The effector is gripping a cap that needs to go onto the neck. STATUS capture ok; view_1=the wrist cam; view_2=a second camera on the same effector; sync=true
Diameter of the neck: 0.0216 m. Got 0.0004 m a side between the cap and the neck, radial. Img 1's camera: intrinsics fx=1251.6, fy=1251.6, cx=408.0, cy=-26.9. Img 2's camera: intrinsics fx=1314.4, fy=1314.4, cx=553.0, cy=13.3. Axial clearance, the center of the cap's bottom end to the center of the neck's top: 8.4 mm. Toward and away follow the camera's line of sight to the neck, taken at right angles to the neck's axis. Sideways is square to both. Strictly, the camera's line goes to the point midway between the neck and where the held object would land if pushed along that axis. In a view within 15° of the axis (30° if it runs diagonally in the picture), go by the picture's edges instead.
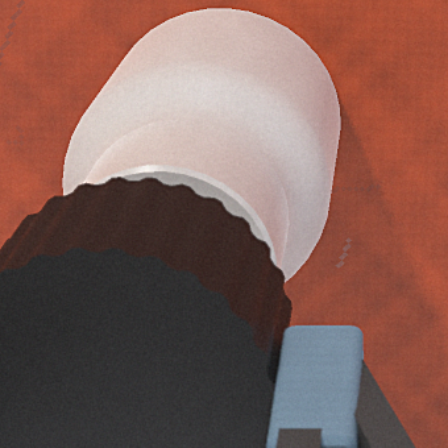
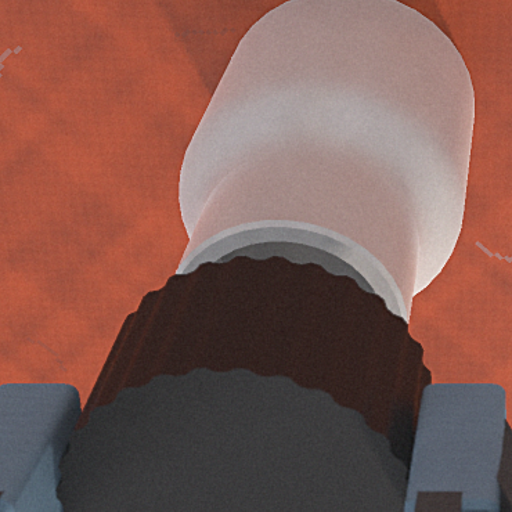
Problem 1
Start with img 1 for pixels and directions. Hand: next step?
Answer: It's lined up and straight, so guide it straight on.
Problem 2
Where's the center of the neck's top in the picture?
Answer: (162, 273)
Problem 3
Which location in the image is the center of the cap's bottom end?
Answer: (140, 318)
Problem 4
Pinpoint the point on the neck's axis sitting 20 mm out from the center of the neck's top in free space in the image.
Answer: (114, 393)
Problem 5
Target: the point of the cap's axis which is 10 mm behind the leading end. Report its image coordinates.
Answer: (114, 382)
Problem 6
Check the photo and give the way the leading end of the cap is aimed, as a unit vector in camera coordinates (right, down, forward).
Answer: [0.00, -0.24, 0.97]
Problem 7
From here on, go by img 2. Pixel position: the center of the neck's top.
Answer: (286, 323)
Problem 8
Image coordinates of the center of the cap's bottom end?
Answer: (272, 387)
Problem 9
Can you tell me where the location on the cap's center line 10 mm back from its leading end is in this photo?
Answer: (247, 476)
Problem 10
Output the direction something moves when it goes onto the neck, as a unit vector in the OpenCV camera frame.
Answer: [0.00, -0.42, 0.91]
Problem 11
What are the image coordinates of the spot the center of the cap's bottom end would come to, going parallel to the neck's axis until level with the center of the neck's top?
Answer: (290, 323)
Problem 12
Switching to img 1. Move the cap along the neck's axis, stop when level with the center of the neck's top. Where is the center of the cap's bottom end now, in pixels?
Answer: (158, 273)
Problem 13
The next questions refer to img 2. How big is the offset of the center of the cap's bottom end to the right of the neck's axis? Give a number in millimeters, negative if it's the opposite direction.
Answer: +0.4
